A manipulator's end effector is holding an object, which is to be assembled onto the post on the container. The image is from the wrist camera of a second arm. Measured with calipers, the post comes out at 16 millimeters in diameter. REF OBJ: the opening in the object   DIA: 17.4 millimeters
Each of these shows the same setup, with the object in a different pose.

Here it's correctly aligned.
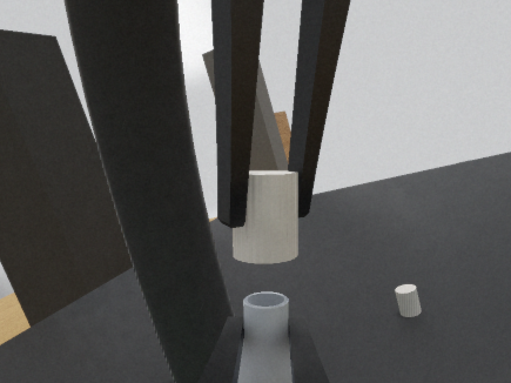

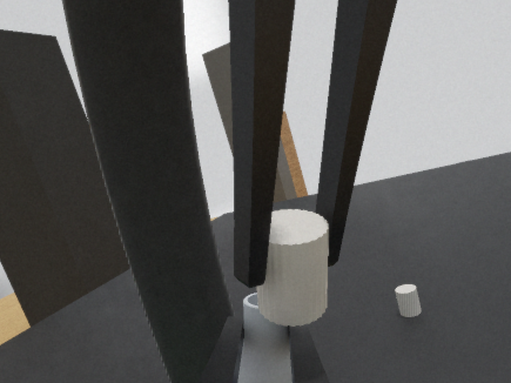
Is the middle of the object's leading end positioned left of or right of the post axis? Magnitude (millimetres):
Right, 9 mm
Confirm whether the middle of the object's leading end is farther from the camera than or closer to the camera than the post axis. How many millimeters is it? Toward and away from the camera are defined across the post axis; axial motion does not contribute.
Closer, 12 mm
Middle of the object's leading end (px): [292, 303]
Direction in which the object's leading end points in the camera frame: [0.05, 0.88, 0.47]

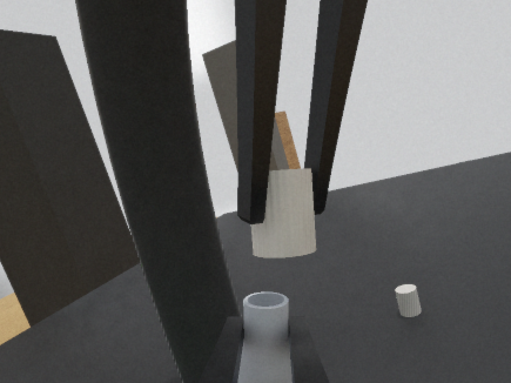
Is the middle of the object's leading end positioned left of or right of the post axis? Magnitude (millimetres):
Right, 7 mm
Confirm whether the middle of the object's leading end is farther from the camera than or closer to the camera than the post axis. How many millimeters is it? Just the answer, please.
Farther, 3 mm
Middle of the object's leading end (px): [284, 251]
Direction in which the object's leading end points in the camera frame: [0.07, 0.99, 0.12]

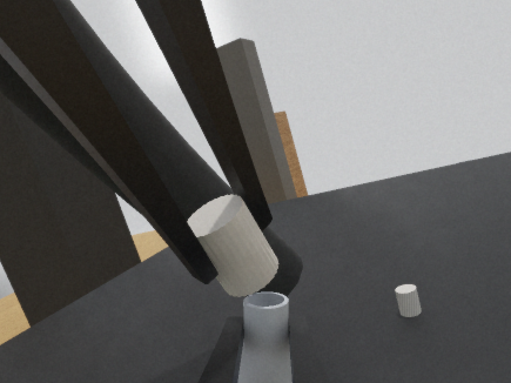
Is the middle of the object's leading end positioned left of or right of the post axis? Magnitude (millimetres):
Left, 5 mm
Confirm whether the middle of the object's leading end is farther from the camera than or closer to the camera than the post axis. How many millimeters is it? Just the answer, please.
Farther, 7 mm
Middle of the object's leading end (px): [251, 273]
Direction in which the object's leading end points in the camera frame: [0.42, 0.74, 0.52]

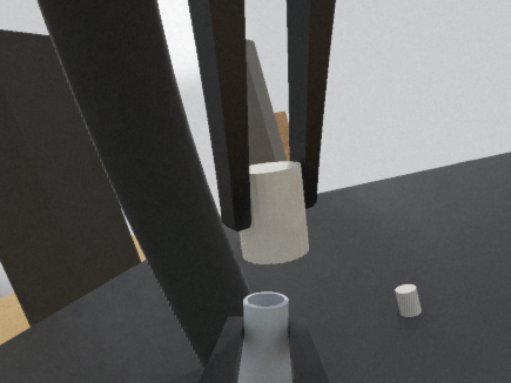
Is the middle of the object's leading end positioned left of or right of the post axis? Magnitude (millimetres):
Right, 4 mm
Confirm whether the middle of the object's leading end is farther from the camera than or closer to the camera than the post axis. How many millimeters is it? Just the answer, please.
Closer, 5 mm
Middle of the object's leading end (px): [275, 251]
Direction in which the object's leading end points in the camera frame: [0.12, 0.95, 0.29]

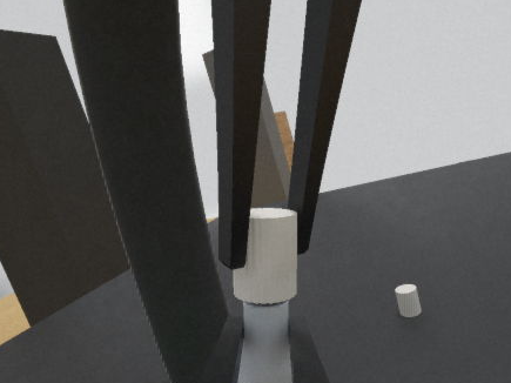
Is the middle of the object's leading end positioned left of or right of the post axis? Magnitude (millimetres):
0 mm
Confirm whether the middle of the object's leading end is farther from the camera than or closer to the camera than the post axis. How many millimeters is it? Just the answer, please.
0 mm
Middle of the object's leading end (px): [265, 292]
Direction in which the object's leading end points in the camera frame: [0.01, 0.98, 0.20]

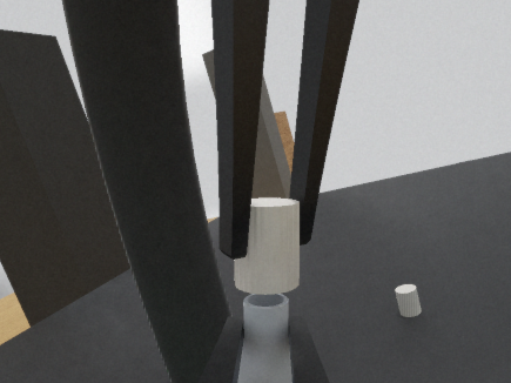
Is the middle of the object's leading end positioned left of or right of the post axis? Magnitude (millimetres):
0 mm
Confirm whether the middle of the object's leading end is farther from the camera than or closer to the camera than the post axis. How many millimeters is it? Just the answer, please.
Closer, 2 mm
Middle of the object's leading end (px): [266, 283]
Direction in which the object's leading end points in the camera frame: [0.01, 0.98, 0.20]

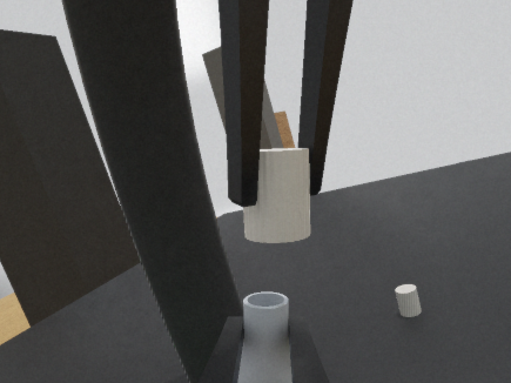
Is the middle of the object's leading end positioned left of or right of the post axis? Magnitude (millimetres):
Right, 4 mm
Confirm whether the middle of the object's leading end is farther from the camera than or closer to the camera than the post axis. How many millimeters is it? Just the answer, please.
Closer, 2 mm
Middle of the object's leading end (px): [277, 234]
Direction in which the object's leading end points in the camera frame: [0.04, 0.97, 0.23]
